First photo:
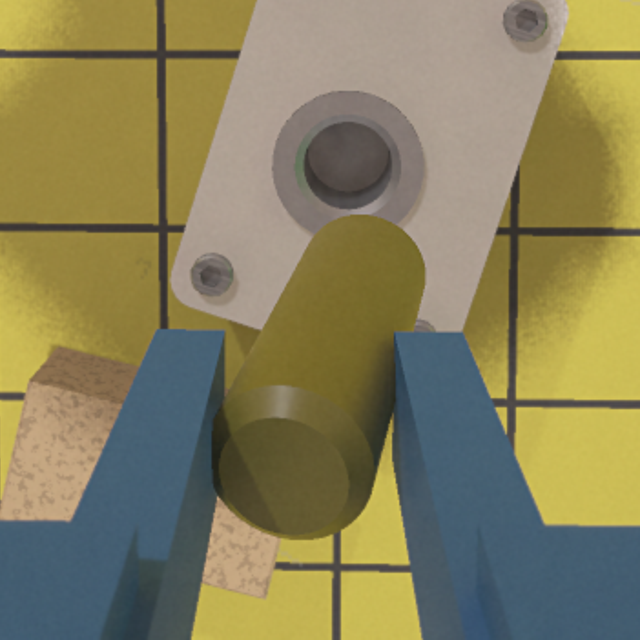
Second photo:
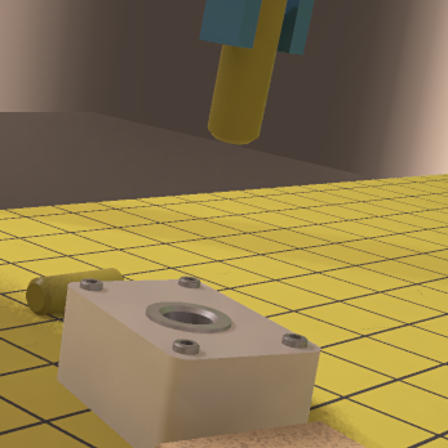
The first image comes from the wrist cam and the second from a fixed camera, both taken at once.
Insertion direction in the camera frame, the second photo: [-0.11, 0.96, 0.25]
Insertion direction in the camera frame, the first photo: [0.03, -0.08, 1.00]
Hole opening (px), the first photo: (347, 167)

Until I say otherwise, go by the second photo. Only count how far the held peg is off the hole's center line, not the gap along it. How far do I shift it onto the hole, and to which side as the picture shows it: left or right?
3.8 mm to the left

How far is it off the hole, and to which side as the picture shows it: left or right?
3.8 mm to the right
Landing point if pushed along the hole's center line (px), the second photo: (204, 317)
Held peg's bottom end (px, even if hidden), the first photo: (366, 266)

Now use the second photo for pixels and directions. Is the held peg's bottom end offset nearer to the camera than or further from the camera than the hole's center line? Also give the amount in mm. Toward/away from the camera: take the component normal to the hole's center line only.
Nearer, 0.5 mm
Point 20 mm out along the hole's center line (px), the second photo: (200, 234)
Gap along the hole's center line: 43.9 mm
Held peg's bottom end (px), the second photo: (232, 136)
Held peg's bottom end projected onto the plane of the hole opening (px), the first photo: (362, 191)

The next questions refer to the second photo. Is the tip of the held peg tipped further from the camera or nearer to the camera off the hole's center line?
Further

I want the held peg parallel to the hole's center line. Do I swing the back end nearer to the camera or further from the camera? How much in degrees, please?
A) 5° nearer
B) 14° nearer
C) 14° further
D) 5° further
C
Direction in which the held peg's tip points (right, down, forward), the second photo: [-0.11, 0.87, 0.48]
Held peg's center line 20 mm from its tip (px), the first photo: (326, 367)
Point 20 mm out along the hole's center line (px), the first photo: (347, 191)
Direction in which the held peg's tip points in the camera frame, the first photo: [0.20, -0.25, 0.95]
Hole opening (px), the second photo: (188, 314)

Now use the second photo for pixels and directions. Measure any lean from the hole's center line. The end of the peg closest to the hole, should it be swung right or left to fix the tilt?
It should be swung right.
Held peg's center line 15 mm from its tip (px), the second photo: (244, 74)
